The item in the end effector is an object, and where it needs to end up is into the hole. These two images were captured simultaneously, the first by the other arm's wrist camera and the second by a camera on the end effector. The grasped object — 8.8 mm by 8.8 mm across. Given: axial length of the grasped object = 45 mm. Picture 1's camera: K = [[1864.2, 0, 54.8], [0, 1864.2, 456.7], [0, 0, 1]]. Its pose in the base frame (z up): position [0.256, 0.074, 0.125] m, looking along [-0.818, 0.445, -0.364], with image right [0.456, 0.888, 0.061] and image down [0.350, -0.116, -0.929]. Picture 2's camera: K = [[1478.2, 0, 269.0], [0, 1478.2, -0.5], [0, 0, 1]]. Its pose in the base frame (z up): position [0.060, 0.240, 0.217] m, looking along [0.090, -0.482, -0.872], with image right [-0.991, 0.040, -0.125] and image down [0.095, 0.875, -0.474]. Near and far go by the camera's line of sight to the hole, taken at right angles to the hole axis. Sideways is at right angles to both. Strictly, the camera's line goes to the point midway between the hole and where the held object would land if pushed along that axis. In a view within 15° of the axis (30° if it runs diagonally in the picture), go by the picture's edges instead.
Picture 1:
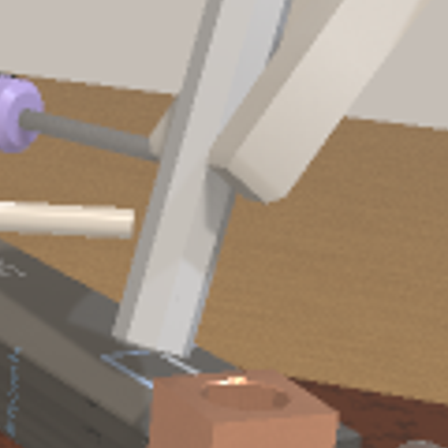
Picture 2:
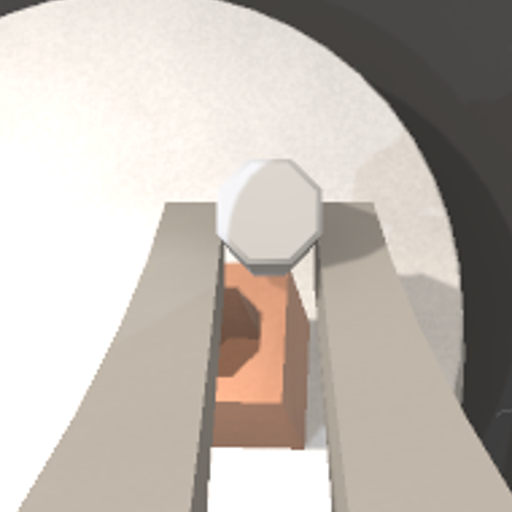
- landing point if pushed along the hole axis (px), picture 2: (273, 248)
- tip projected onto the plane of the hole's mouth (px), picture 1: (146, 383)
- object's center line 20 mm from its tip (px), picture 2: (269, 227)
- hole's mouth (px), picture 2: (215, 330)
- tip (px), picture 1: (149, 349)
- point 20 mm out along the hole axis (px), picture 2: (184, 275)
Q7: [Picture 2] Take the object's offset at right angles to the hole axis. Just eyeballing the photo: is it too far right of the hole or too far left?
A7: It's too far right.
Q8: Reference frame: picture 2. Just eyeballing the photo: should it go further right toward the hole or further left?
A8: It should go further left.
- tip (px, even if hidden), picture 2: (269, 236)
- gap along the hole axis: 4.2 mm
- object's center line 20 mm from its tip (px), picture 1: (197, 183)
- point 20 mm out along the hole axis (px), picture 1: (262, 228)
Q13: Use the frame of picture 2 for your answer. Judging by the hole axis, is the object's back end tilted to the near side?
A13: yes
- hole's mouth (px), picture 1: (244, 394)
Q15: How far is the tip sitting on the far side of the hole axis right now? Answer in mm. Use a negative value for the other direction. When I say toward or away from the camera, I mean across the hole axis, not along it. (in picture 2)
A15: 5.8
